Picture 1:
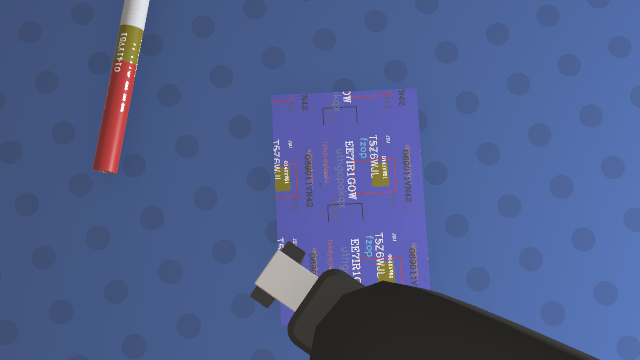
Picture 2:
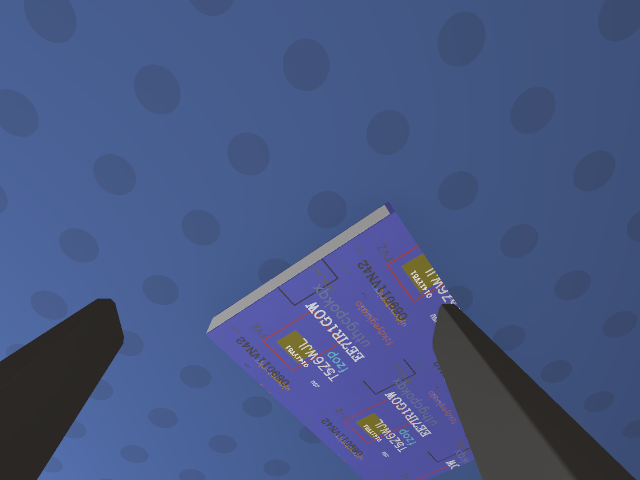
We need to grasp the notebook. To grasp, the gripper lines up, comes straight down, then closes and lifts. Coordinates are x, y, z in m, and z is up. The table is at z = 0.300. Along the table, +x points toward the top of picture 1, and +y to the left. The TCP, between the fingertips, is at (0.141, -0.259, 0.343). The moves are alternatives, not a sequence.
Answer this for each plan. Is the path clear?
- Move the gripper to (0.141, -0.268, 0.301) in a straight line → No.
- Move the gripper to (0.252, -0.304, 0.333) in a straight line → Yes.
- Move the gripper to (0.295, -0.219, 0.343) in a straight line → Yes.
